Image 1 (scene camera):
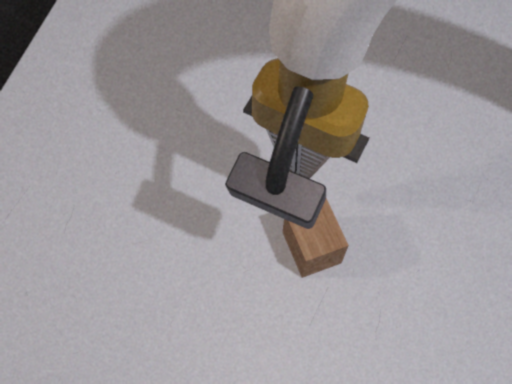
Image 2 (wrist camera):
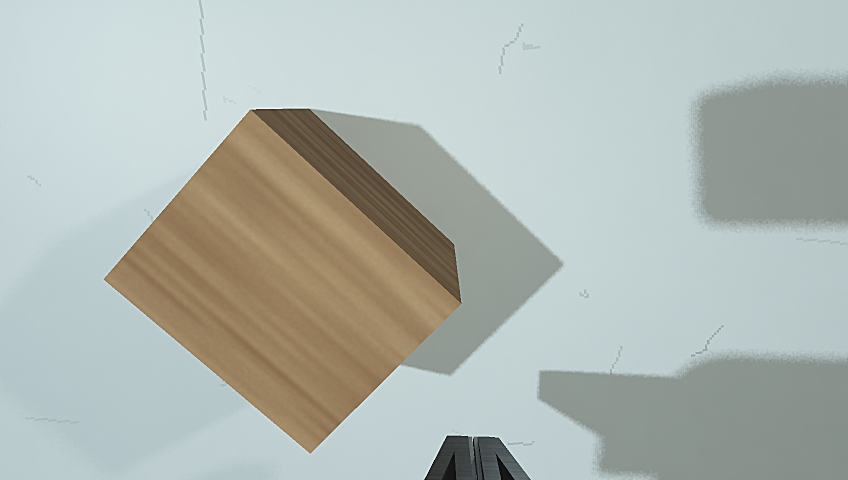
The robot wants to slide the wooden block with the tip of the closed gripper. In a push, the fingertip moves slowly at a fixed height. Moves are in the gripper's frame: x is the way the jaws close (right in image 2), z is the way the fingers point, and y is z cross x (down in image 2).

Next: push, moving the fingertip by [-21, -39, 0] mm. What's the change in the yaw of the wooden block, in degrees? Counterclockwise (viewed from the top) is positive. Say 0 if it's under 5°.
31
